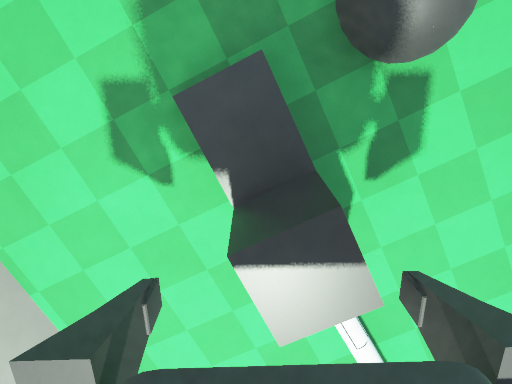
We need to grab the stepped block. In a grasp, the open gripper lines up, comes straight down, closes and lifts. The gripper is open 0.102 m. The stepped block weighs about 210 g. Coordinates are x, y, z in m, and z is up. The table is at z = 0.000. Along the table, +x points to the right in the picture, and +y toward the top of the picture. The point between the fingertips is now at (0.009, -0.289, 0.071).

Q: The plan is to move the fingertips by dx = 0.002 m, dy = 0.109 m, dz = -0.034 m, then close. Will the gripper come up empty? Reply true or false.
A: true
